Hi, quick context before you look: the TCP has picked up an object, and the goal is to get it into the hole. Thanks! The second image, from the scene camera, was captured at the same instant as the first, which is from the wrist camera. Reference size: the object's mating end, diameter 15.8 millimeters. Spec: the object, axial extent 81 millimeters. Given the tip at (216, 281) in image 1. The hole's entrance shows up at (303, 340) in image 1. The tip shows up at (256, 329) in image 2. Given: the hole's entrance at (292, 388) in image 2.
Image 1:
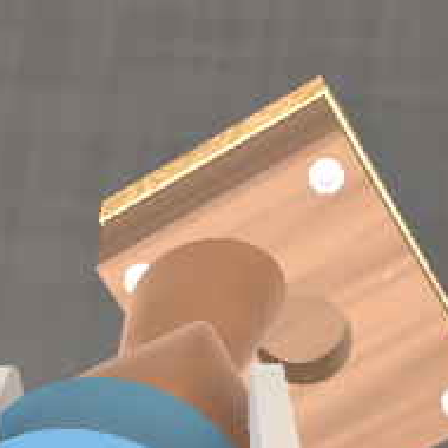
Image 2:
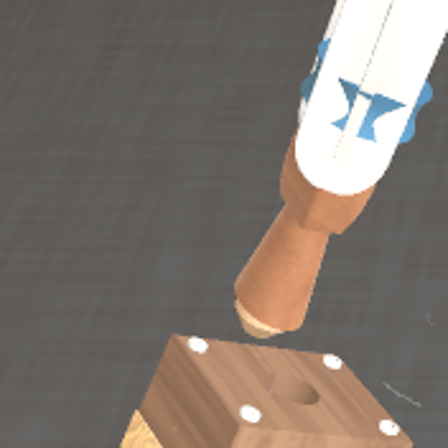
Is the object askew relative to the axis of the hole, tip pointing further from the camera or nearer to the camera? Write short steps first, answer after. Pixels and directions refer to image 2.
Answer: Tip at (256, 329)
30 mm back along its center line: (298, 237)
If it were straight, that would be at (300, 229)
The difference has a component of 6.3 px nearer to the camera
At about 1.27 px/mm, that's 6.3 / 1.27 = 5.0 mm
Its tail end leans asin(5.0 / 30) = 10° that way, so its tip points further from the camera
Final answer: further
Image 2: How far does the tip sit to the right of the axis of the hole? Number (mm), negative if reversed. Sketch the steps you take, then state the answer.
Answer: Tip at (256, 329), hole at (292, 388)
Gap along the axis ≈ 18.3 mm
Pushed straight in, it lands at (230, 388)
Its miss has a component of 56.7 px to the left
Scale that way ≈ 3.73 px/mm
Offset = 56.7 / 3.73 = 15.2 mm
Final answer: -15.2
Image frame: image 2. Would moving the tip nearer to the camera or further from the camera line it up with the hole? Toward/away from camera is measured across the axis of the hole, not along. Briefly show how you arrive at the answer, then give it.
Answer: Image 2: tip at (256, 329), hole at (292, 388)
Image 1: tip at (216, 281), hole at (303, 340)
Let g be the gap along the axis, d the offset away from image 2's camera, and s the offset to the right in image 2
s ≈ -15.2 mm
In image 2 it looks 10.1 mm out along the axis: 0.92 g + 0.4 d + 0.01 s = 10.1
In image 1 it looks -10.9 mm across the axis (right is positive): 0.95 d - 0.32 s = -10.9
Solving: g = 18.4 mm, d = -16.6 mm
Final answer: further
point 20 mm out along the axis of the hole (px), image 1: (314, 391)
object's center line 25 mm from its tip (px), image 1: (187, 346)
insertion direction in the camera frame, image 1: [-0.01, -0.31, 0.95]
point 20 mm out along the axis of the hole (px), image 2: (320, 325)
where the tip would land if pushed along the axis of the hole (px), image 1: (214, 242)
